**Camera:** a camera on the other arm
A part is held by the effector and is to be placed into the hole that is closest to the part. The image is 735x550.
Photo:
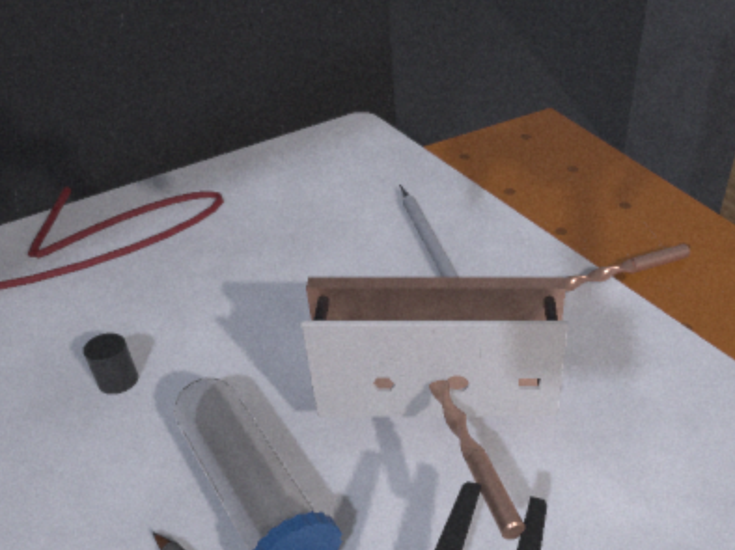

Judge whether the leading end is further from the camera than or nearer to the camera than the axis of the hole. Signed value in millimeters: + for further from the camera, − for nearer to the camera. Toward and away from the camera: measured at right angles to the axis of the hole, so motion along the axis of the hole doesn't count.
-1.7
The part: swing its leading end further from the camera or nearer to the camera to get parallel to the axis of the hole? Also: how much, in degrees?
7.9° nearer
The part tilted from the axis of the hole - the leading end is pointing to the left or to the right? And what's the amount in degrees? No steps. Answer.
18.5° left
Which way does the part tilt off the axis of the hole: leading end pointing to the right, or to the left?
left
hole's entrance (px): (456, 384)
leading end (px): (438, 383)
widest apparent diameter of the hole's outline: 24 px
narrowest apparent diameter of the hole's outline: 17 px
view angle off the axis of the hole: 46.1°
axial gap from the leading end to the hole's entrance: 1.5 mm
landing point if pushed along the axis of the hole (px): (438, 381)
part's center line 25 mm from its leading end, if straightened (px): (437, 429)
